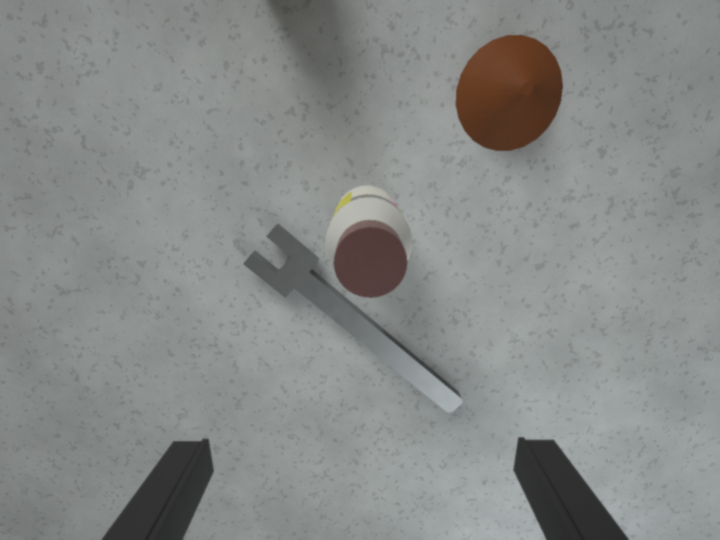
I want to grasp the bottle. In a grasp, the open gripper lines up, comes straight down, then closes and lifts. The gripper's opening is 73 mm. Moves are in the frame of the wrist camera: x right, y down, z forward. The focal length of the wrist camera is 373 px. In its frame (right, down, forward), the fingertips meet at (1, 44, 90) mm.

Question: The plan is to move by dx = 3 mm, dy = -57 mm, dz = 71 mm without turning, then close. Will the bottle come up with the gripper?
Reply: Yes.

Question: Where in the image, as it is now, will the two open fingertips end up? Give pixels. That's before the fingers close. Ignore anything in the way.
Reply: (284, 241) and (453, 240)

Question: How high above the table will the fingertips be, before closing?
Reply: 81 mm
